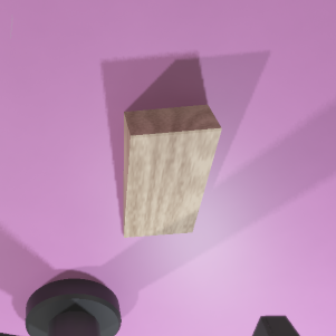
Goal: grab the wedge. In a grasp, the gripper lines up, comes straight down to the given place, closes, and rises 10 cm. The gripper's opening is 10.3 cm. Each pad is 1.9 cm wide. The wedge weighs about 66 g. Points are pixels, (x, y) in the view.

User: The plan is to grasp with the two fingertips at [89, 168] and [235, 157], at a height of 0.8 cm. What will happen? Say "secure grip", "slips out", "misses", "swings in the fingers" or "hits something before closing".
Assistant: secure grip
